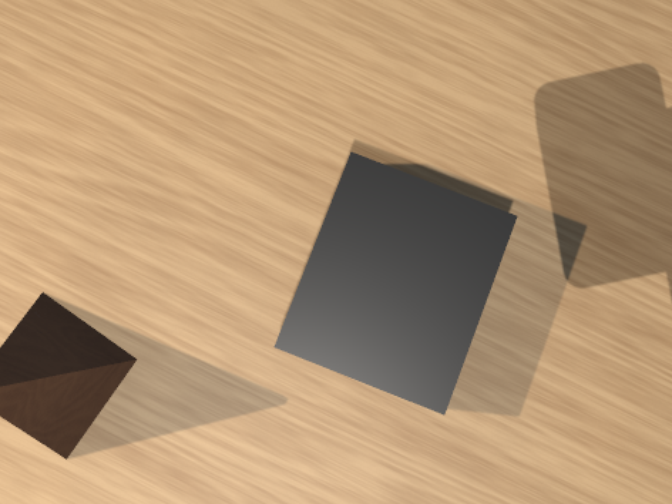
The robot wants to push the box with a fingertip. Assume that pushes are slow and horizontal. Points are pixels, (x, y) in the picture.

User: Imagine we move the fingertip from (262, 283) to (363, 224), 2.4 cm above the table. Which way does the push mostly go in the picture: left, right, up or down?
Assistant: right

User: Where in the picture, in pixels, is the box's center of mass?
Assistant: (393, 282)

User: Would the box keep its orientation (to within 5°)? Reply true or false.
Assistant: false
